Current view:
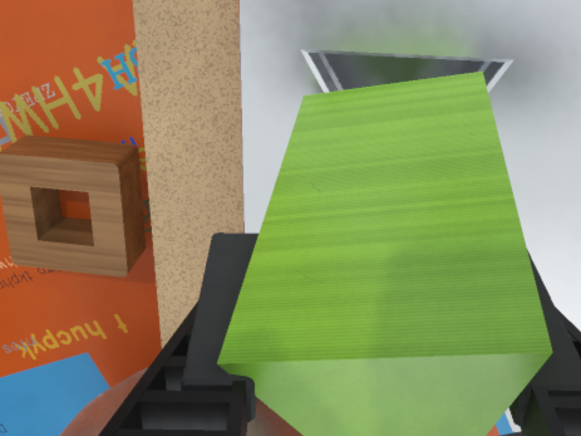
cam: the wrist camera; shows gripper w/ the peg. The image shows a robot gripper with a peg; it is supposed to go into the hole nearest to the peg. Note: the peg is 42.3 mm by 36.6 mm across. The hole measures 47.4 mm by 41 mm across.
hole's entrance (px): (400, 112)
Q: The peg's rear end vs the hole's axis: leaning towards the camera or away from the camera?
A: away
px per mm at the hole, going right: 4.1
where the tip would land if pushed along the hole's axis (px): (397, 123)
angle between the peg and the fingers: 8°
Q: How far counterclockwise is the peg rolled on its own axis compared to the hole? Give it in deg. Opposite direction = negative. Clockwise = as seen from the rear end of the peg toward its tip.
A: 12
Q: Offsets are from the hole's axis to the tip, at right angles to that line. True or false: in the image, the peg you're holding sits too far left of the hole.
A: True
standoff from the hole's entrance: 3.7 mm
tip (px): (397, 128)
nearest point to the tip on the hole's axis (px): (400, 117)
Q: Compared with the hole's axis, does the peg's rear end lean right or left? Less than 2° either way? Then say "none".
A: none
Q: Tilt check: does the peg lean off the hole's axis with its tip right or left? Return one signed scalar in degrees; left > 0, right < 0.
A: 0
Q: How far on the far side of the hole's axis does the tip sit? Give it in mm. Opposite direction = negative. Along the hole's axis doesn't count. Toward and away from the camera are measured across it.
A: 3.0
